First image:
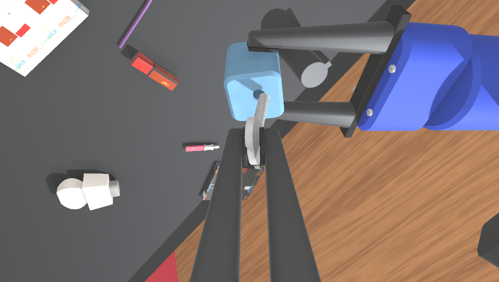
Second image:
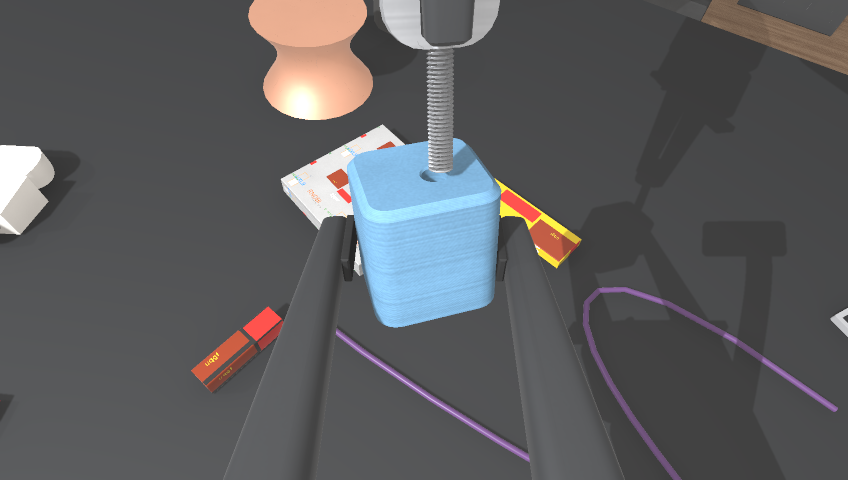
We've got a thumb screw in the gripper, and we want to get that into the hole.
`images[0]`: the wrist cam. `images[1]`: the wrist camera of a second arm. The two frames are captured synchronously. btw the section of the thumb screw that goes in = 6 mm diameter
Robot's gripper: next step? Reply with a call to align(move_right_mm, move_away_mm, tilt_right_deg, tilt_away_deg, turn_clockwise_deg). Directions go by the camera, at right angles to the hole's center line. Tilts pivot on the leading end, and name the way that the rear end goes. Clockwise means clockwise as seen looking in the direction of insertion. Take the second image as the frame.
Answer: align(-1.3, 3.0, -1, -10, 0)
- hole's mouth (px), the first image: (258, 95)
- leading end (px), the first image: (264, 97)
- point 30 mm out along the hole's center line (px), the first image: (259, 132)
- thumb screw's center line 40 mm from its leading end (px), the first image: (252, 147)
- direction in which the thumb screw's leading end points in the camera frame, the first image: [0.17, -0.68, 0.71]
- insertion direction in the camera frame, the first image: [0.00, -0.72, 0.69]
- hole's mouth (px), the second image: (435, 173)
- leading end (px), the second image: (440, 168)
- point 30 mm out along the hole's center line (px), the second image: (431, 49)
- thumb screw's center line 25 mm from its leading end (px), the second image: (440, 57)
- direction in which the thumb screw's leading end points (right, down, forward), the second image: [0.02, 0.88, 0.48]
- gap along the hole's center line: 3.1 mm
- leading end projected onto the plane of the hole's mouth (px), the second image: (440, 179)
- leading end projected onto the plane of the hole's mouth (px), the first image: (264, 93)
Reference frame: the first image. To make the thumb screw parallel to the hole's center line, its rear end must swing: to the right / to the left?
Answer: right
